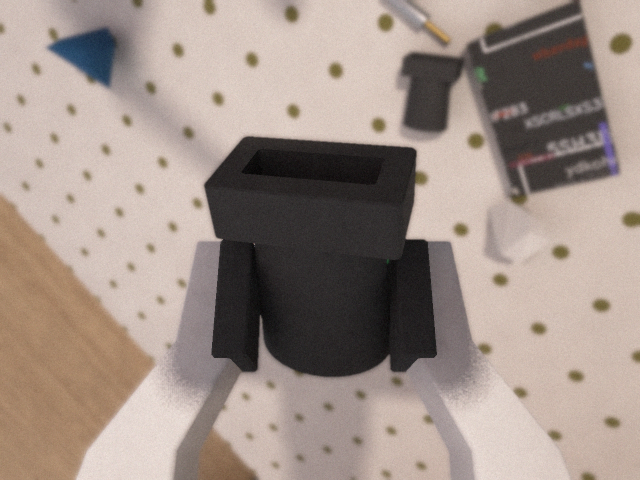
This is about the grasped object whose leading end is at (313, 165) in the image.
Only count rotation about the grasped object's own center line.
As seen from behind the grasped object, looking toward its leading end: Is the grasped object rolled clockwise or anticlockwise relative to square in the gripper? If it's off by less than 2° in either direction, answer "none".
anticlockwise
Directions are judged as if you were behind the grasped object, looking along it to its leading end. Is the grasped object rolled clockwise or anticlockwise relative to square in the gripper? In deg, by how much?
15° anticlockwise
